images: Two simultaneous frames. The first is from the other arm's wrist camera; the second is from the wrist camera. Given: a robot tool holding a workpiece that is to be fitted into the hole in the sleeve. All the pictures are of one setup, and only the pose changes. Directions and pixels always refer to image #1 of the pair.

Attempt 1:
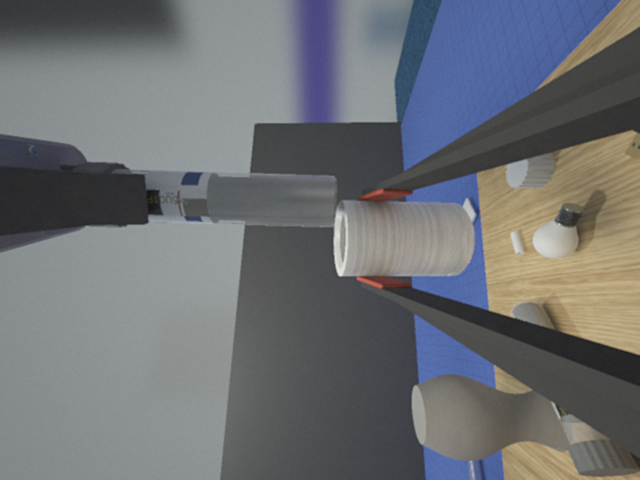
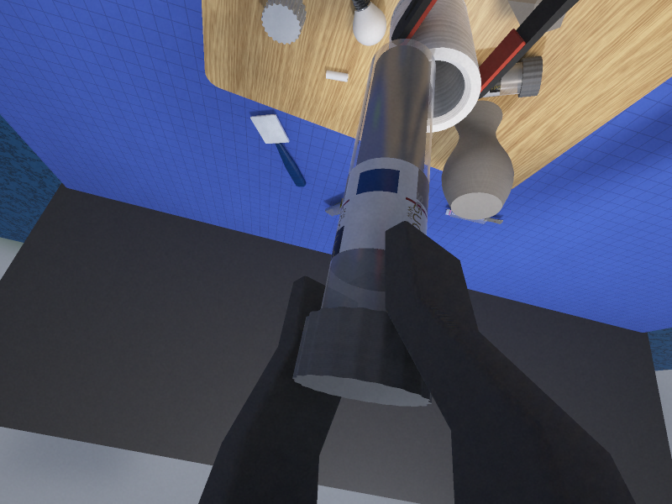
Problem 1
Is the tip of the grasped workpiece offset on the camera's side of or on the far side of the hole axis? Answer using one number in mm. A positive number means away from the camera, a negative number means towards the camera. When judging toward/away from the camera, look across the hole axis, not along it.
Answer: -1.7

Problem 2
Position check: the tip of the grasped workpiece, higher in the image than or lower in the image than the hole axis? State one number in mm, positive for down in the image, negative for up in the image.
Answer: -16.1

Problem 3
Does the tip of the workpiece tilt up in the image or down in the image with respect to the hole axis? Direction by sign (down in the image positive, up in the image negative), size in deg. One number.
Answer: +0.7

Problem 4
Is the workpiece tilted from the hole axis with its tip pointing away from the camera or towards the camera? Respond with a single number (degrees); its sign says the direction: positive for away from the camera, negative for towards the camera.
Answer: -5.4
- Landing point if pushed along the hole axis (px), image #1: [341, 201]

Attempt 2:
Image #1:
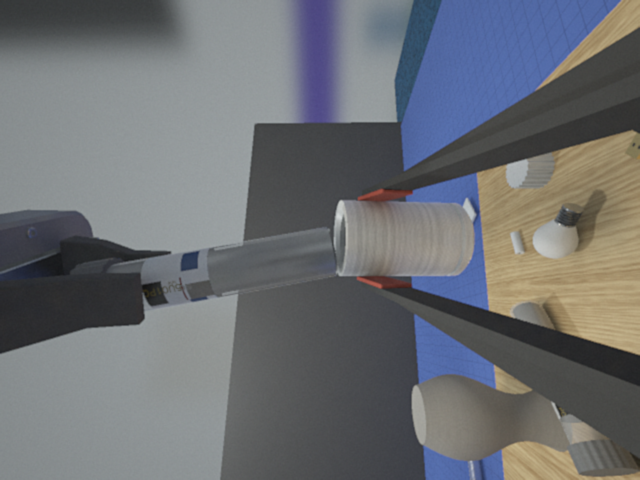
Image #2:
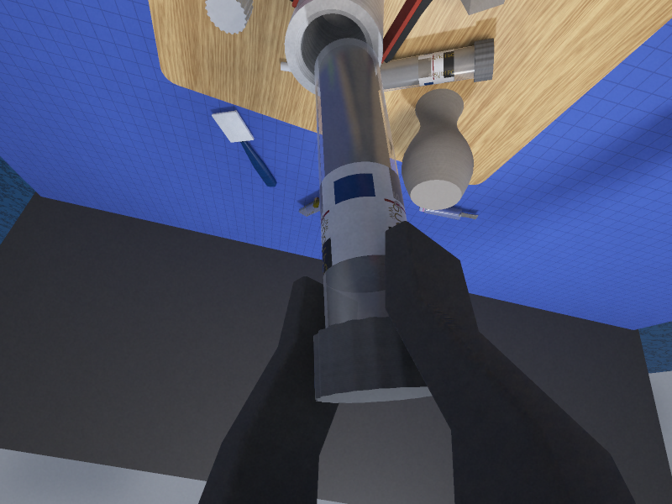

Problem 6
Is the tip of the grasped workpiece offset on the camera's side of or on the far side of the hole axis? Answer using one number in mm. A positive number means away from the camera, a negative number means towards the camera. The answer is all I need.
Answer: +0.5

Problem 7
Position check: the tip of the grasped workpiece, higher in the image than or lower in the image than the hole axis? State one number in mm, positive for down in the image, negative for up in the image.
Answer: +5.7

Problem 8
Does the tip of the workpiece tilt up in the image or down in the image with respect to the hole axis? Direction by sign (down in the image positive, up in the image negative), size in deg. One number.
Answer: -10.6

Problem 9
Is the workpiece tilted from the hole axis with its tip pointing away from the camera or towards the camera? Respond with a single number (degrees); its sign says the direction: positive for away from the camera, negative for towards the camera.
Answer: -2.4
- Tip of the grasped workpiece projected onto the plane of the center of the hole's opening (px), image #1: [339, 251]

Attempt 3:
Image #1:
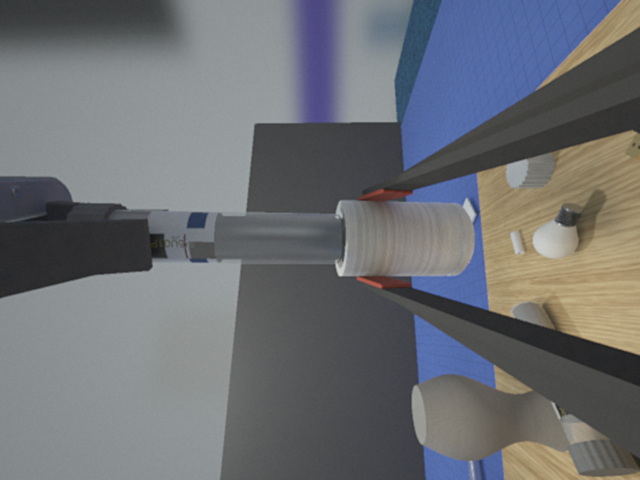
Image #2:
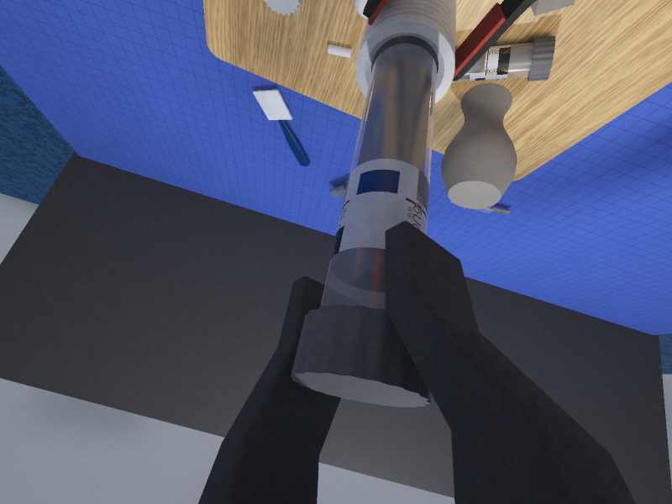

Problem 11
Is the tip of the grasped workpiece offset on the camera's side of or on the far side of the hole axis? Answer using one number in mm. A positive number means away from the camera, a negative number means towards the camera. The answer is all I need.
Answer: +0.2

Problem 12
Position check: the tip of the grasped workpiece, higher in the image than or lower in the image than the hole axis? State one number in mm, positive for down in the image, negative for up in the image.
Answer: +0.3

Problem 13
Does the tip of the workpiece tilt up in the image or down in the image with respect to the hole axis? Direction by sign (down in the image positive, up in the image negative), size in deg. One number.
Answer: 0.0

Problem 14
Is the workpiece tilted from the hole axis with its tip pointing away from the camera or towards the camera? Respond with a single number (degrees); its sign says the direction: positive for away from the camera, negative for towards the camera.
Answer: 0.0
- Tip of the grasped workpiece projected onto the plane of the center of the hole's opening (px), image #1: [340, 238]

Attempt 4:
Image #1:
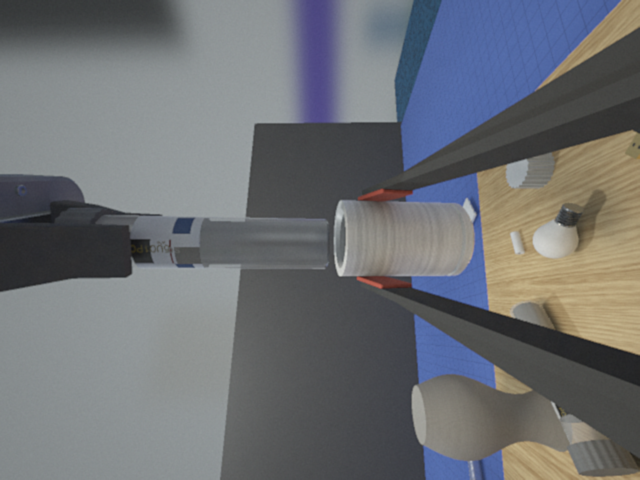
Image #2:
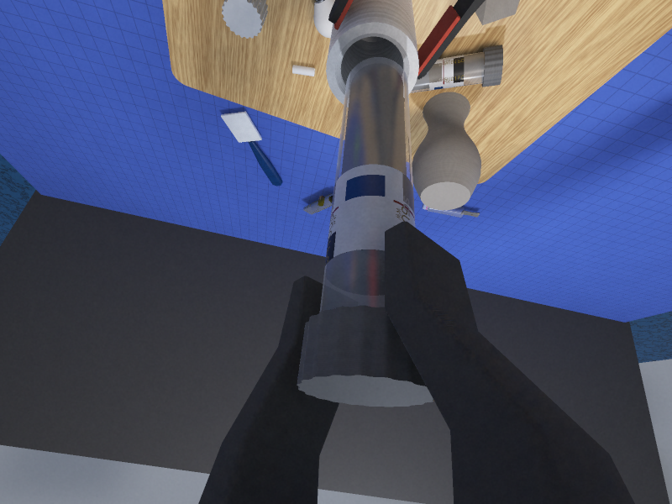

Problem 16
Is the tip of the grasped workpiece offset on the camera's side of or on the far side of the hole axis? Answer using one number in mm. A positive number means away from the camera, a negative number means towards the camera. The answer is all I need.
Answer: +0.5

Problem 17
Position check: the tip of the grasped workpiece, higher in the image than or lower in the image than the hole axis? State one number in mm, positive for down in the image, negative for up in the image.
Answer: +2.6

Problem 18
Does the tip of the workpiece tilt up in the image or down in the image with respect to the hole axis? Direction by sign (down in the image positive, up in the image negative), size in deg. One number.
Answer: +0.2

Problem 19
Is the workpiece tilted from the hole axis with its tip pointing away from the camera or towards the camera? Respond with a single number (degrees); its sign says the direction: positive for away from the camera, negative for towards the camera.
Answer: -1.1
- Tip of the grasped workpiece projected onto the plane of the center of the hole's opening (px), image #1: [339, 244]

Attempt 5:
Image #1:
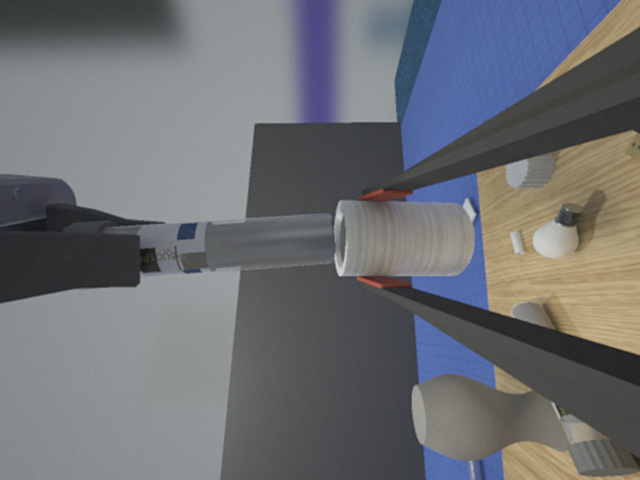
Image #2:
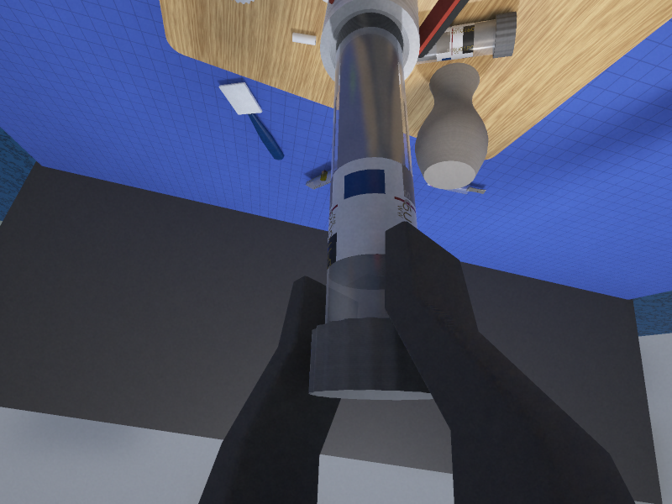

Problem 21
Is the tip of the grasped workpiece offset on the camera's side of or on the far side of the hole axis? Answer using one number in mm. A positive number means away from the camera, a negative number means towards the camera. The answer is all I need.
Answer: -0.1

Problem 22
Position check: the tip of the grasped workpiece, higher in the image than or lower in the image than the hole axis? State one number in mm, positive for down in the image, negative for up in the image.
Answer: -0.1

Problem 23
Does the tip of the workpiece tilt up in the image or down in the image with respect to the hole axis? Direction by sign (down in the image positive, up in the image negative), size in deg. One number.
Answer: -4.6

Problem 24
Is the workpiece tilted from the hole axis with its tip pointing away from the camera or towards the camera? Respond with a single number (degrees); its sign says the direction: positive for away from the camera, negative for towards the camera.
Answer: -1.0
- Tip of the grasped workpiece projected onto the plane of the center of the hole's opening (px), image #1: [340, 238]

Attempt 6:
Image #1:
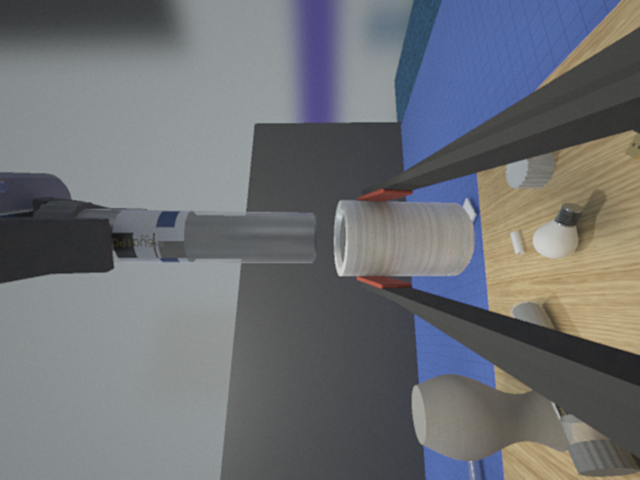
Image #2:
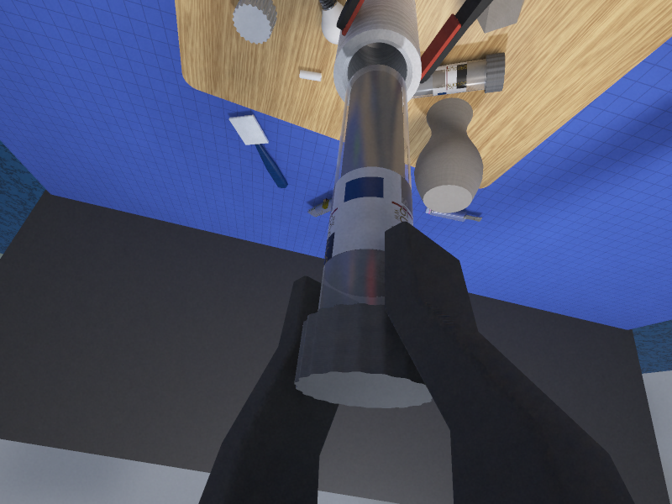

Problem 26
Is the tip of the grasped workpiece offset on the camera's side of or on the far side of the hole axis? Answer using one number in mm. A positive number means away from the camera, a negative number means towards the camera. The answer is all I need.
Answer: 0.0

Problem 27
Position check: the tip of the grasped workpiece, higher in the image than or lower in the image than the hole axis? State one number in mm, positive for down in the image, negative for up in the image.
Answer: 0.0

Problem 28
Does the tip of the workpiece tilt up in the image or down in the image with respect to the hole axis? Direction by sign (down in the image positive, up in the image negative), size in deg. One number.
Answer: 0.0

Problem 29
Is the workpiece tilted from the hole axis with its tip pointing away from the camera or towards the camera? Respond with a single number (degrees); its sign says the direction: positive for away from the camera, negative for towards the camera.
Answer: 0.0
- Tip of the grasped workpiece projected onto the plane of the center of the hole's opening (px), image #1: [340, 238]
